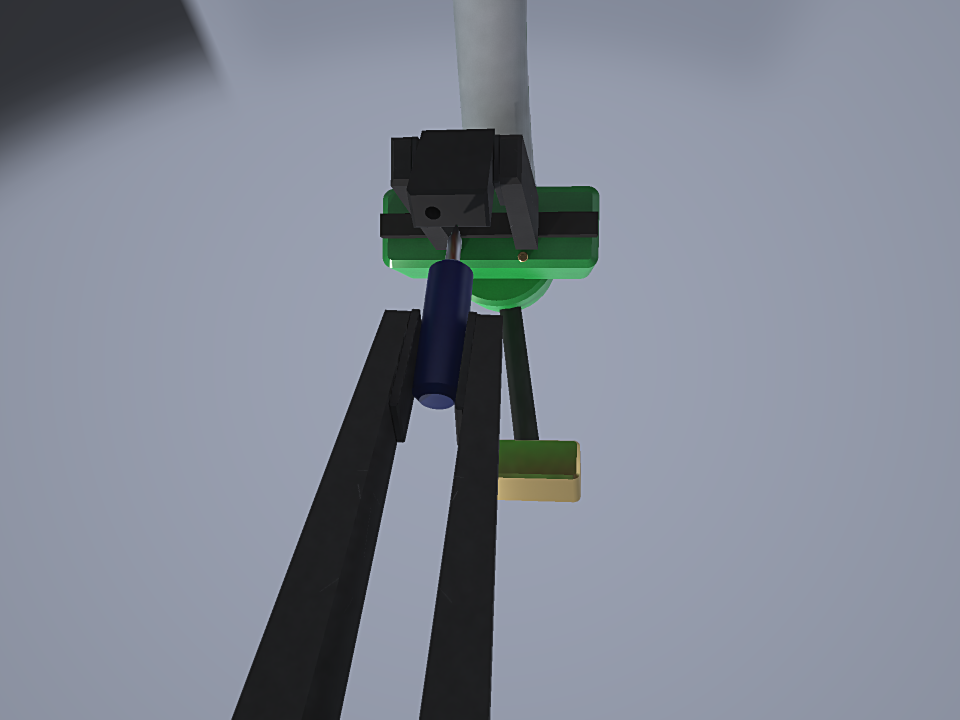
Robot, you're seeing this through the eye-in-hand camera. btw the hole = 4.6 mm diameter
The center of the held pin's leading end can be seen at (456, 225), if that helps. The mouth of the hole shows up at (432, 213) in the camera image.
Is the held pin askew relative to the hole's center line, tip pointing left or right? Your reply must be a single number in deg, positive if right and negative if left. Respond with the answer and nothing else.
-2
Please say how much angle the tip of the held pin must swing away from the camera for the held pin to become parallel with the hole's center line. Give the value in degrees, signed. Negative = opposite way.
+8
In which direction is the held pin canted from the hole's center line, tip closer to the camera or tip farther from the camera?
Closer
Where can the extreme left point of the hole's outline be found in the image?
(424, 211)
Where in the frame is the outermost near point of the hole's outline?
(433, 206)
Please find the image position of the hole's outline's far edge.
(431, 219)
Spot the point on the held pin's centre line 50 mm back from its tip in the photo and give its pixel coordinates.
(439, 375)
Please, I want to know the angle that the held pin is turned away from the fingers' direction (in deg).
13°
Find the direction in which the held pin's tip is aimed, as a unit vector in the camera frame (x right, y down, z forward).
[0.07, -0.86, 0.51]
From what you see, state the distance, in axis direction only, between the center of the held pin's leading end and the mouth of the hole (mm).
2.5 mm
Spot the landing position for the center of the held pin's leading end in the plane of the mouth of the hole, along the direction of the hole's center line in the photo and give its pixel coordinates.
(457, 219)
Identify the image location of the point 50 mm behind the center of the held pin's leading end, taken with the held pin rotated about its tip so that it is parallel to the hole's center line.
(434, 357)
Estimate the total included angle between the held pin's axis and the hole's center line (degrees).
9°
